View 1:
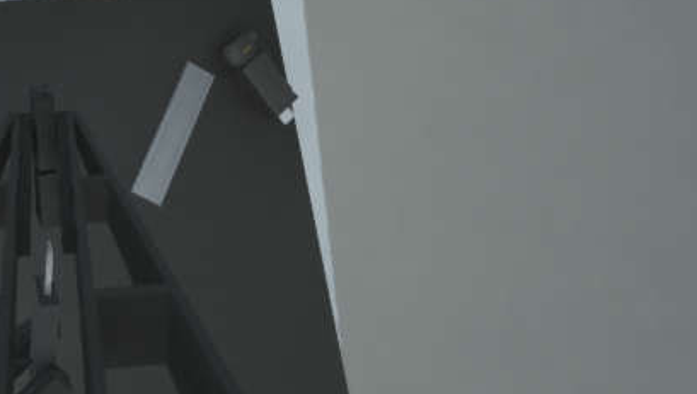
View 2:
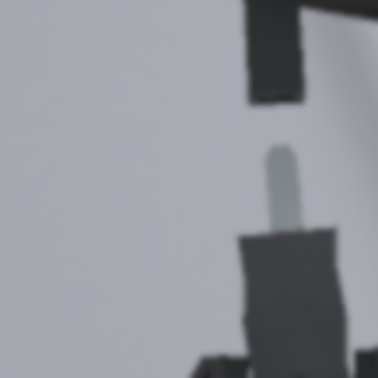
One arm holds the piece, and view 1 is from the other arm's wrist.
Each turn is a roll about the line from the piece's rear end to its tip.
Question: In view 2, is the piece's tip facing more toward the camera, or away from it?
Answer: Away

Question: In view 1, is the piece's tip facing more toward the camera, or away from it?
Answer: Toward
